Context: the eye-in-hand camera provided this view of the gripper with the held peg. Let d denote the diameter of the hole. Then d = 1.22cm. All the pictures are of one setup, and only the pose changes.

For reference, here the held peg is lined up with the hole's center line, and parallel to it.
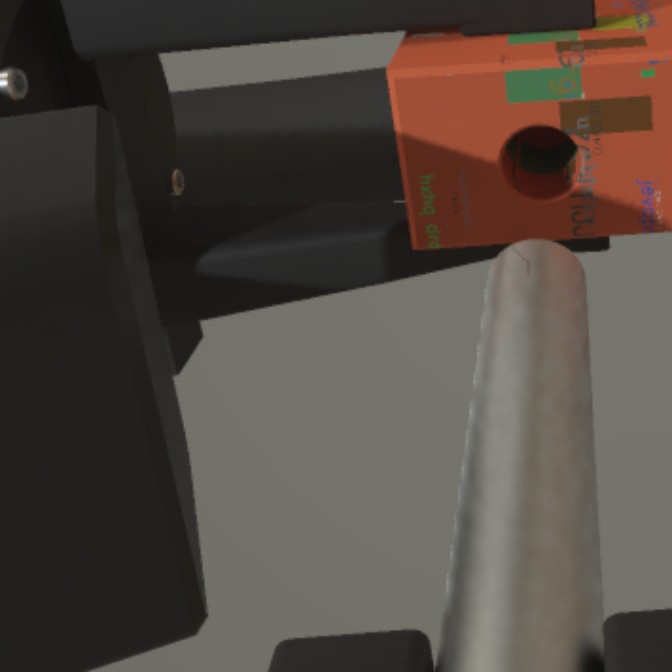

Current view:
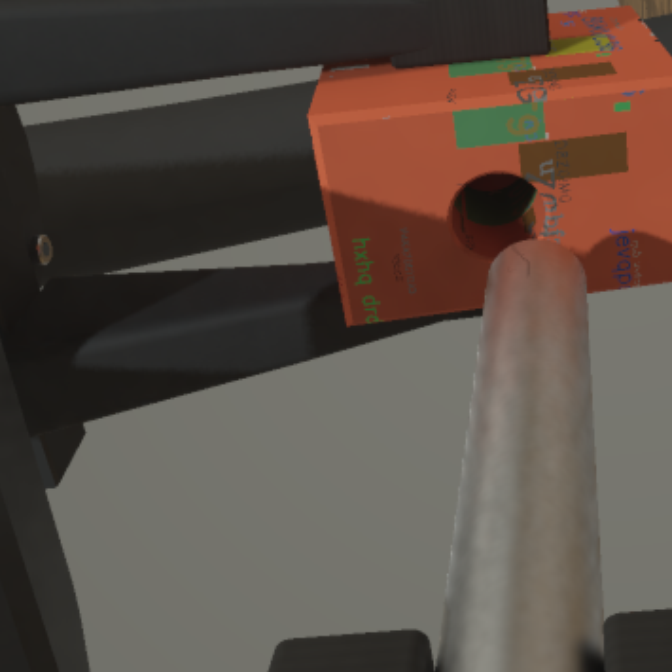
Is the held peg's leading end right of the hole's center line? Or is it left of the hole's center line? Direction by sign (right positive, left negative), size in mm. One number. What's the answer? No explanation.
3
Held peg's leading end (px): x=536, y=283

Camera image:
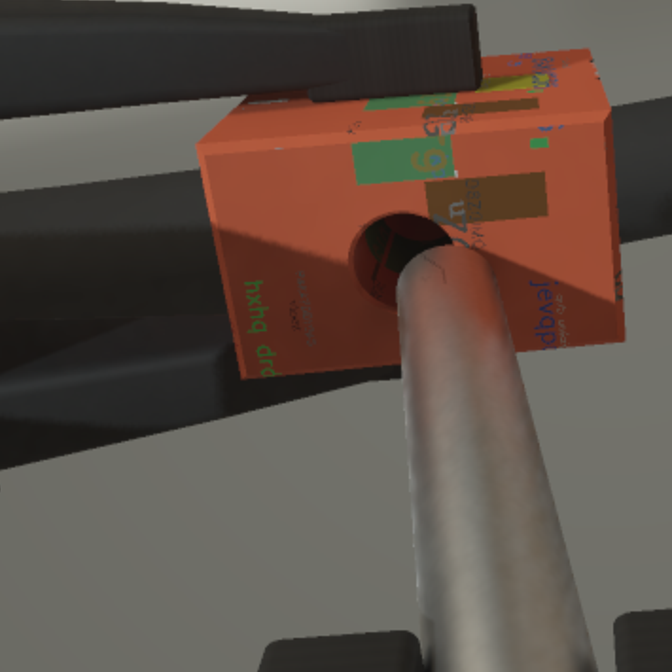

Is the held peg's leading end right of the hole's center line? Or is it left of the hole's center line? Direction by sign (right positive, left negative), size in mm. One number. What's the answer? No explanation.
5
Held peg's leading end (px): x=447, y=290

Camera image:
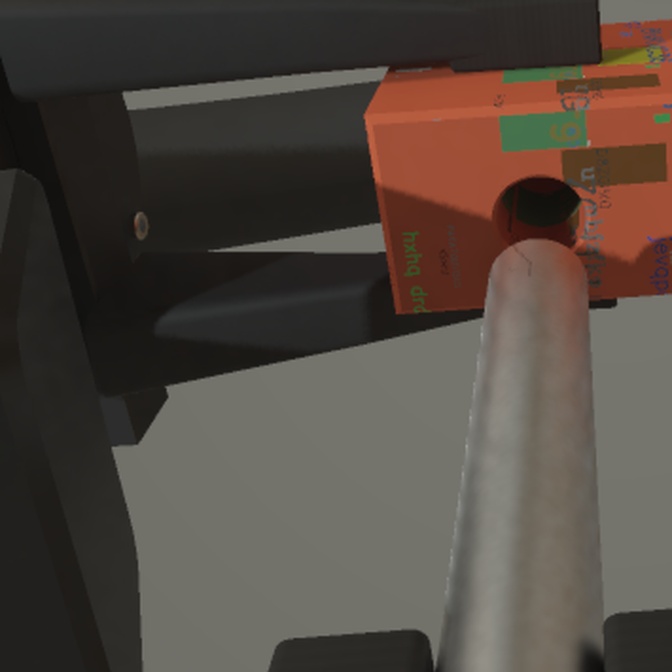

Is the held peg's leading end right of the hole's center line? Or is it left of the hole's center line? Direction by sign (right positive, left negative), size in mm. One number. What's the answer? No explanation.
0
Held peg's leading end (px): x=538, y=283

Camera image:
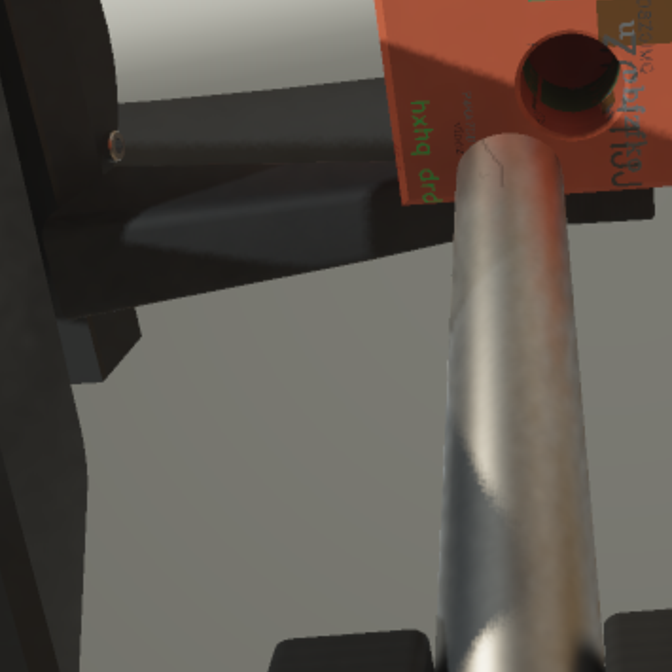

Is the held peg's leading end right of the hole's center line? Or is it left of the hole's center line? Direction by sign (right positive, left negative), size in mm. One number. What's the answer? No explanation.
-6
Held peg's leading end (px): x=509, y=175

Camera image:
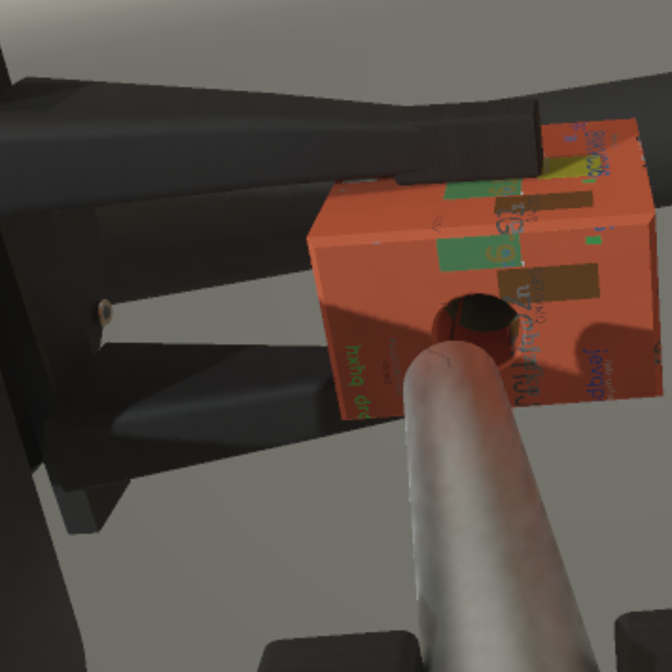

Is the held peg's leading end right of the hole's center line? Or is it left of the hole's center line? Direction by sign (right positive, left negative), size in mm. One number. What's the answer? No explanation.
-2
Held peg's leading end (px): x=452, y=387

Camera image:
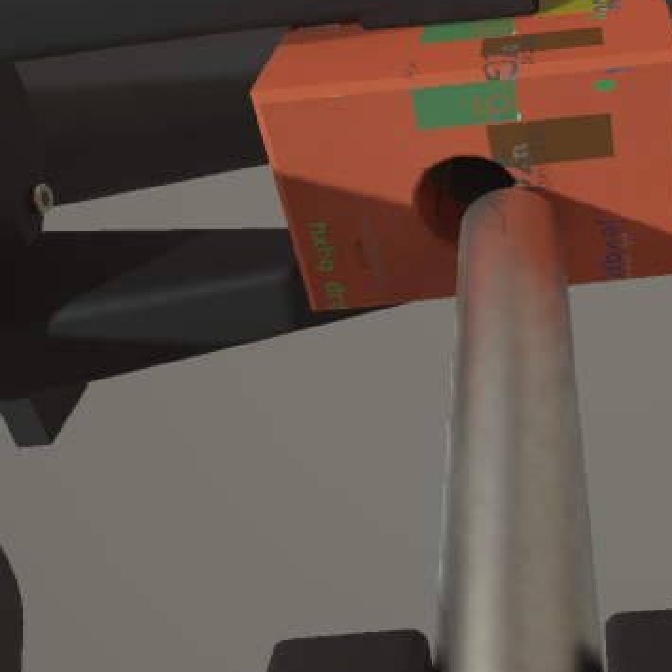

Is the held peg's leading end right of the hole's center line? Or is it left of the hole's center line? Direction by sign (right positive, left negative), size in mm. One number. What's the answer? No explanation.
5
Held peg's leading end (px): x=511, y=231

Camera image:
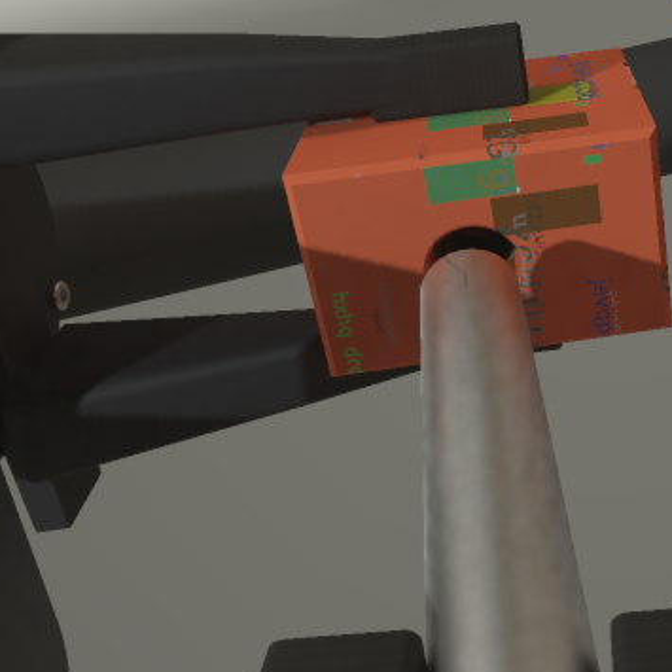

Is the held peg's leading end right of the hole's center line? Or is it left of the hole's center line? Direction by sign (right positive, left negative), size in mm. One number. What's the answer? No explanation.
0
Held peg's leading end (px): x=470, y=293
